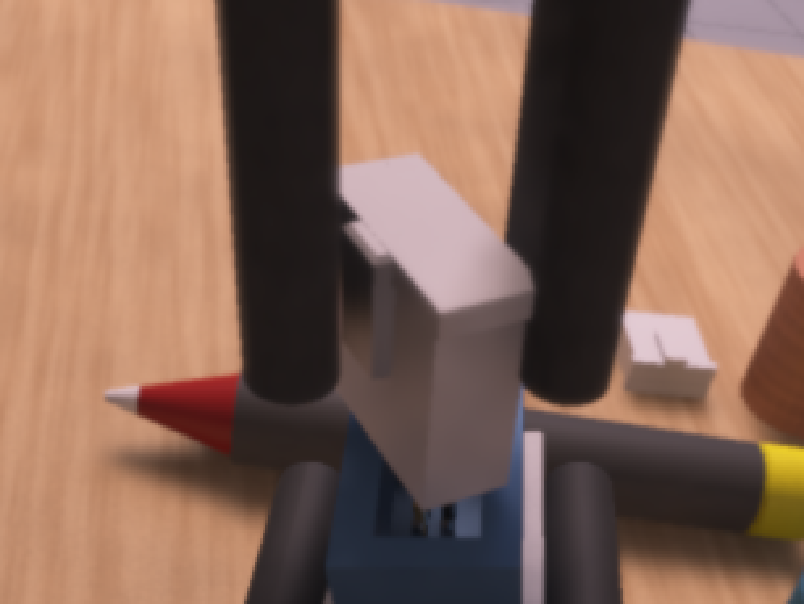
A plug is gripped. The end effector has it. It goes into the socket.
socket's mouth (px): (433, 458)
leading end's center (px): (415, 434)
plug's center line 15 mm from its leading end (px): (427, 249)
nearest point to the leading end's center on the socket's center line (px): (432, 446)
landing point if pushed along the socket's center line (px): (416, 446)
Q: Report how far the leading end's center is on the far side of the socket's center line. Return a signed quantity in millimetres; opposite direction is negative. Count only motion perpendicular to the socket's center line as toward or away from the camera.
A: +1
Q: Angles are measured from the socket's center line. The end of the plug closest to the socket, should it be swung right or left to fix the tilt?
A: It should be swung right.
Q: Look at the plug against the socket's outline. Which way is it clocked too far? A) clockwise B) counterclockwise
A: B
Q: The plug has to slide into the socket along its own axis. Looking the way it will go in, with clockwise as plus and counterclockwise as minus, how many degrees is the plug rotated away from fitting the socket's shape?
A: -31°
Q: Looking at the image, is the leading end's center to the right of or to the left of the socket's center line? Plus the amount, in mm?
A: left, 1 mm
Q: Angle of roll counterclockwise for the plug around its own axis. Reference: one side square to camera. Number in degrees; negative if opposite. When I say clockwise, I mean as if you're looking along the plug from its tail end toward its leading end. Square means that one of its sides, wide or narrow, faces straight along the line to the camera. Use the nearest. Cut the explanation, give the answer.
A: +29
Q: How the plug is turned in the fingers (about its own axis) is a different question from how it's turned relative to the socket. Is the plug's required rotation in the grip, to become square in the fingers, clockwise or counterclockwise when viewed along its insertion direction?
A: Clockwise
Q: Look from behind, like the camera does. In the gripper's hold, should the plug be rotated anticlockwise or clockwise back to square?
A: It should be rotated clockwise by 23 degrees.
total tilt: 7°
